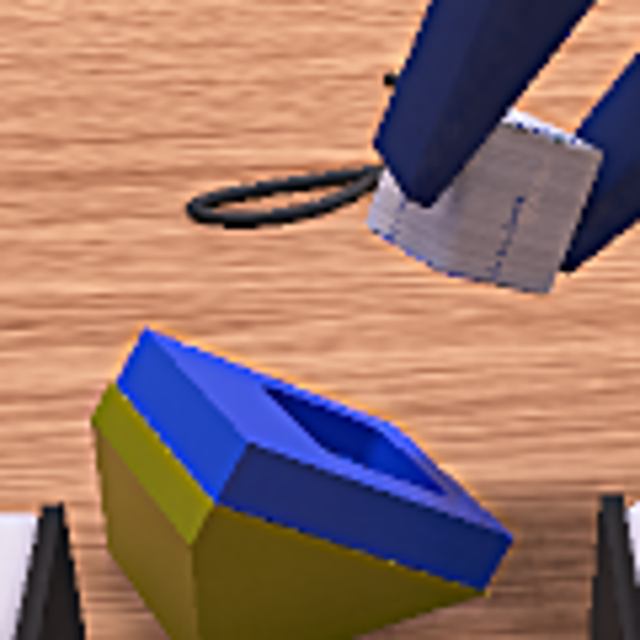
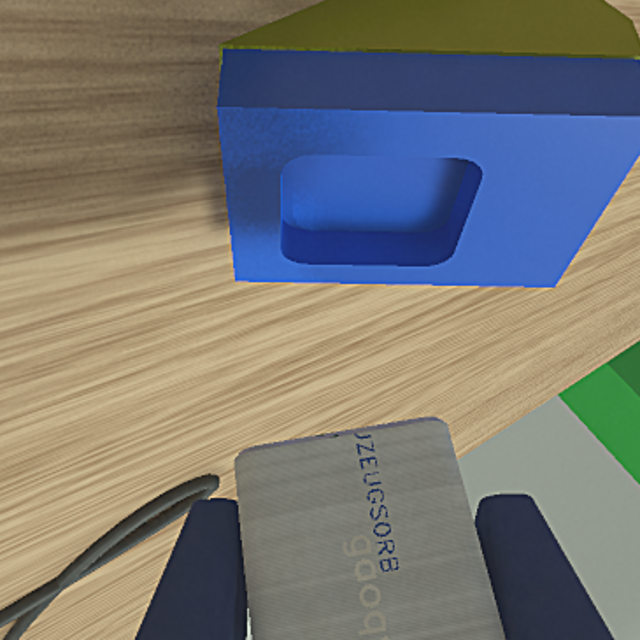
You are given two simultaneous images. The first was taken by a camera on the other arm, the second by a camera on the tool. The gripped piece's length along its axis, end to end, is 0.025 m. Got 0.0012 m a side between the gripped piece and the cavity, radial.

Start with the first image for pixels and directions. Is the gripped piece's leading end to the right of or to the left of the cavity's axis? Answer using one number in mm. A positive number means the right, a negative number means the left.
0.3
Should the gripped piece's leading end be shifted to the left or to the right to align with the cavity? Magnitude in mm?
0.3 mm left
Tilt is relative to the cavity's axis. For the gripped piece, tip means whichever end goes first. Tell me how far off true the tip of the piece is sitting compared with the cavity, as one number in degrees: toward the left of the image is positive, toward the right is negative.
-9°
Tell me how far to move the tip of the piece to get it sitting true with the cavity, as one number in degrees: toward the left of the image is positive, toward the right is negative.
9°
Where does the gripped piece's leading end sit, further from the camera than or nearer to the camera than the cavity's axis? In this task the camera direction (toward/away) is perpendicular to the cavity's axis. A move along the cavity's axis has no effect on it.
further
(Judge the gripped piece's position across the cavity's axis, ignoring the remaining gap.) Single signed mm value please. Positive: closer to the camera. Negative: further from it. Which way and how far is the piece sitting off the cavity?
-8.5
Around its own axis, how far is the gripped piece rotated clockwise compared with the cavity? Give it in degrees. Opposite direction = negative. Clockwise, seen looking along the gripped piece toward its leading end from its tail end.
-3
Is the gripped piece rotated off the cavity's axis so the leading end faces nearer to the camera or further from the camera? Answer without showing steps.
further
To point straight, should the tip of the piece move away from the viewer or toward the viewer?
toward
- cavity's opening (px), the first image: (353, 439)
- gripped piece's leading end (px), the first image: (455, 262)
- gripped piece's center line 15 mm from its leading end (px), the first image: (488, 173)
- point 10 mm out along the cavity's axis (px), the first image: (384, 385)
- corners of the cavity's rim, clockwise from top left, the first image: (254, 379), (378, 427), (455, 500), (326, 453)
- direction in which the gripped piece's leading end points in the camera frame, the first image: [-0.33, 0.90, 0.27]
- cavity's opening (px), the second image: (374, 216)
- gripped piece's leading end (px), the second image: (338, 456)
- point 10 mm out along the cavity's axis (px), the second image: (378, 277)
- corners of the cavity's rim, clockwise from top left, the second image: (281, 154), (489, 158), (448, 267), (280, 263)
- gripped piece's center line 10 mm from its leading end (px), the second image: (354, 544)
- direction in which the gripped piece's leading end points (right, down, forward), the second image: [-0.16, -0.83, 0.54]
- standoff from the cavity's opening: 31.8 mm
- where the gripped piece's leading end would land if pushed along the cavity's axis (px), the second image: (333, 241)
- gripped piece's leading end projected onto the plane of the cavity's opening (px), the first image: (360, 431)
